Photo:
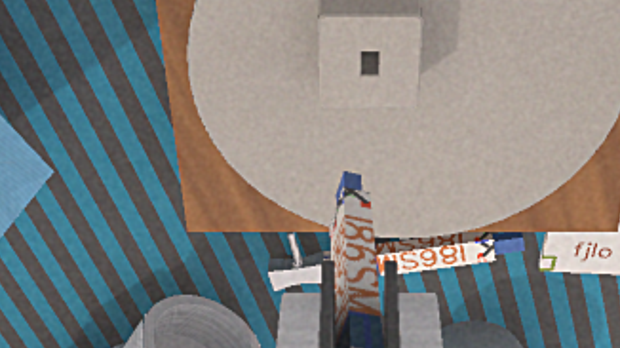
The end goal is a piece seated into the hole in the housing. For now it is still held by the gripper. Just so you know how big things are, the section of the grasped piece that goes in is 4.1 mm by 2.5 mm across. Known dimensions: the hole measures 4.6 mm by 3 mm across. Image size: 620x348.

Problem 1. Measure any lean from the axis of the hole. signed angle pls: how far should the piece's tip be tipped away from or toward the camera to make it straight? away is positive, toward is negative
-8°
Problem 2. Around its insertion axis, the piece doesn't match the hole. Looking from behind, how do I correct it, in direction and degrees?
Counter-clockwise by 16°
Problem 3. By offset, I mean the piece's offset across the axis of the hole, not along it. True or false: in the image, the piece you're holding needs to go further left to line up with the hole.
False
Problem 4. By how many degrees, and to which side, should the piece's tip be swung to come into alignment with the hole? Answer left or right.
2 degrees, right
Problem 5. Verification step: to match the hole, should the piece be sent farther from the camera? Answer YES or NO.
YES
